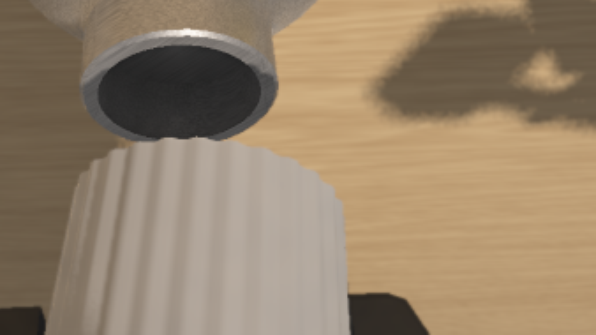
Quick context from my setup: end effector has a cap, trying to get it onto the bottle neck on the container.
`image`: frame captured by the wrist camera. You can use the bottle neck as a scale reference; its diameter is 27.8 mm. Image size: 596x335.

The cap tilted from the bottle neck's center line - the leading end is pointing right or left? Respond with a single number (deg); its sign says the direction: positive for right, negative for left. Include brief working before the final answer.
Leading end at (207, 210)
10 mm back along its center line: (201, 295)
If it were straight, that would be at (211, 295)
The difference has a component of 10.6 px left
At about 8.73 px/mm, that's 10.6 / 8.73 = 1.2 mm
Its back end leans asin(1.2 / 10) = 7° that way, so its leading end points right
=> 7
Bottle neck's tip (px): (179, 95)
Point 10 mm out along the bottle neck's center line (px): (181, 162)
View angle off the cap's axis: 64 degrees
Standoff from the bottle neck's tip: 16.5 mm
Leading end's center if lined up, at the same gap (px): (182, 210)
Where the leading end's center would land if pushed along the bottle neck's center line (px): (202, 95)
